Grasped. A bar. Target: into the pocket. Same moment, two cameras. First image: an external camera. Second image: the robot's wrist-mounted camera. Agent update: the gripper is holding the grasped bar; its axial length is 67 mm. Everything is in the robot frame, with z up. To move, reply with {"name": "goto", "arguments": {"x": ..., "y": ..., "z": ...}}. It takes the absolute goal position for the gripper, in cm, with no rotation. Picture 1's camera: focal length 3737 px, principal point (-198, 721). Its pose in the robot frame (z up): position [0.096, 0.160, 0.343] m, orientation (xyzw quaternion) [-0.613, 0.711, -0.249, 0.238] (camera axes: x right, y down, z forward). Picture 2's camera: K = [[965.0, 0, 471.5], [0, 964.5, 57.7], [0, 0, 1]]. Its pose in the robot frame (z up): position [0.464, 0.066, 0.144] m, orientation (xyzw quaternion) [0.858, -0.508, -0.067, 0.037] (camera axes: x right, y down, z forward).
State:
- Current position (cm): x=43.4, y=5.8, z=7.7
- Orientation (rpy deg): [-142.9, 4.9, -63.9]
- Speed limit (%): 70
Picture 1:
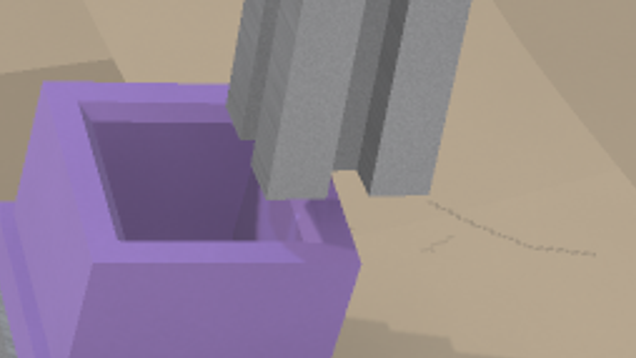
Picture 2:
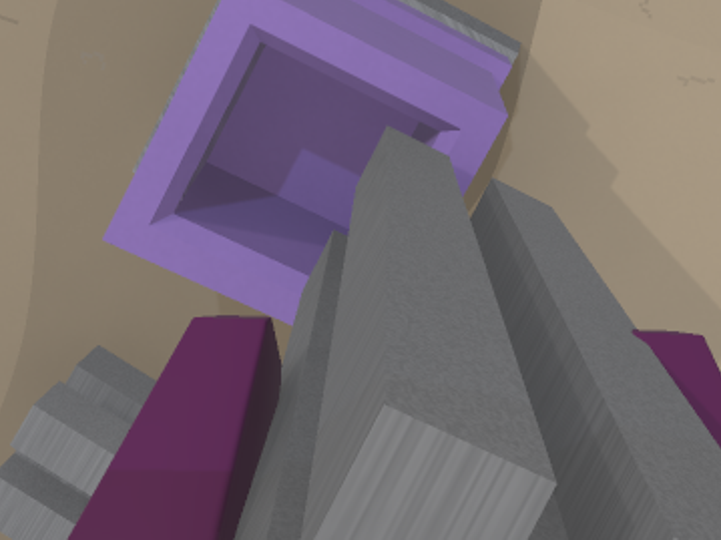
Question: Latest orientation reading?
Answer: [-142.9, 4.9, -63.9]

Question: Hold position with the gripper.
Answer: {"name": "goto", "arguments": {"x": 43.4, "y": 5.8, "z": 7.7}}

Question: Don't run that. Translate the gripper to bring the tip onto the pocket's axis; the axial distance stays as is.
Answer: {"name": "goto", "arguments": {"x": 43.4, "y": 7.3, "z": 7.9}}
